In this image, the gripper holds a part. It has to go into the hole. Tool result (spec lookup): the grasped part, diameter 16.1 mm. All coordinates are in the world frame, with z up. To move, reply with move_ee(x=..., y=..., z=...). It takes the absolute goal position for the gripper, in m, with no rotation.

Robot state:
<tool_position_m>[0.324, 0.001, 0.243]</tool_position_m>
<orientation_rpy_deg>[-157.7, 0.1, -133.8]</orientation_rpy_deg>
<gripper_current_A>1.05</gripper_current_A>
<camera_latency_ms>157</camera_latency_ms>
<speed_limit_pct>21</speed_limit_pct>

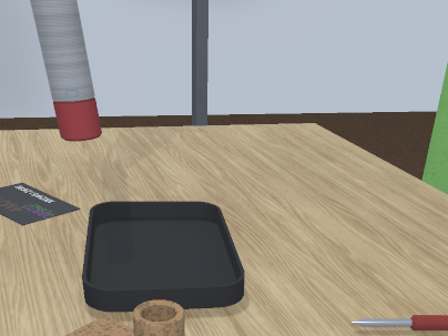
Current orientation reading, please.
[-157.7, 0.1, -133.8]

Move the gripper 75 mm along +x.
move_ee(x=0.399, y=0.001, z=0.243)

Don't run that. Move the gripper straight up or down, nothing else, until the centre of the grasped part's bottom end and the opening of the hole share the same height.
move_ee(x=0.324, y=0.001, z=0.162)
